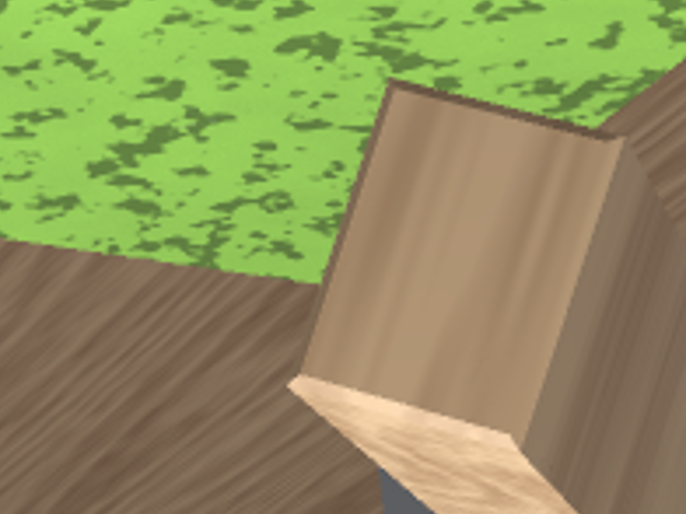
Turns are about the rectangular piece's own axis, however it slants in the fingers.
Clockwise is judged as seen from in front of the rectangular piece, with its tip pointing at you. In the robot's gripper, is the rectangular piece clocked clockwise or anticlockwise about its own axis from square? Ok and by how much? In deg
clockwise, 28.5°
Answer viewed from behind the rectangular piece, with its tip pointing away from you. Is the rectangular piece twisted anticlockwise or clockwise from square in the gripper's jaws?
anticlockwise
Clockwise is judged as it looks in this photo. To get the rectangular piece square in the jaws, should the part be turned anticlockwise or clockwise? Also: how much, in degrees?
anticlockwise, 28.5°
